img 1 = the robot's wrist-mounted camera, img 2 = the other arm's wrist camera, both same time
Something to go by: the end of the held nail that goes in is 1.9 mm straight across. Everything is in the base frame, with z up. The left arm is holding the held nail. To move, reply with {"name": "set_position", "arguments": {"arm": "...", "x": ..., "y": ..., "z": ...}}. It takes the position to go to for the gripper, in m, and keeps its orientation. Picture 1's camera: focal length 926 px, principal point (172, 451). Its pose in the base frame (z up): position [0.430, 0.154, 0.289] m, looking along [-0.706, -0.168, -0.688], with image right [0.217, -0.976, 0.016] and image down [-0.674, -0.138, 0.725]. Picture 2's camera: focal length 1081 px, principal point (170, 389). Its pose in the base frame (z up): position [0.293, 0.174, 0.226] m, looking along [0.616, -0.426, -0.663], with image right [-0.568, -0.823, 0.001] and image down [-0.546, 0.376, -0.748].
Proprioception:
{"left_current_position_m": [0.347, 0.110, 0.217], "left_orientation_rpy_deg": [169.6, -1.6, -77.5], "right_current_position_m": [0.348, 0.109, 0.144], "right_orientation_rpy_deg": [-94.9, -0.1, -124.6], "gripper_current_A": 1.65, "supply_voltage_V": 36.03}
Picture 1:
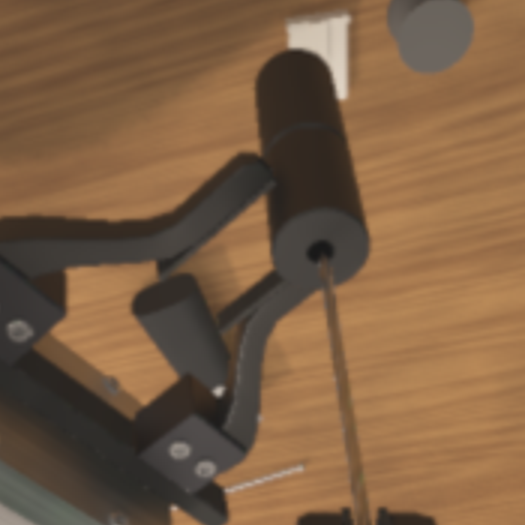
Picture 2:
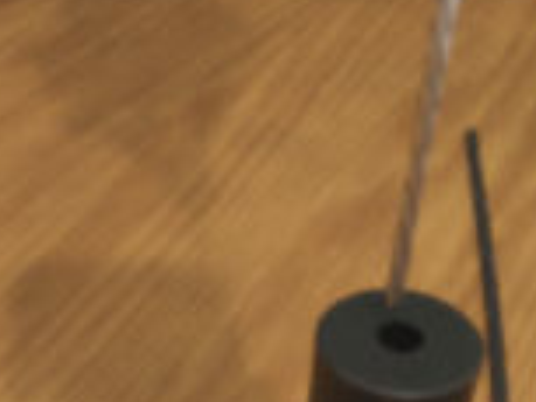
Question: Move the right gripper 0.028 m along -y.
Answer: {"name": "set_position", "arguments": {"arm": "right", "x": 0.348, "y": 0.081, "z": 0.144}}
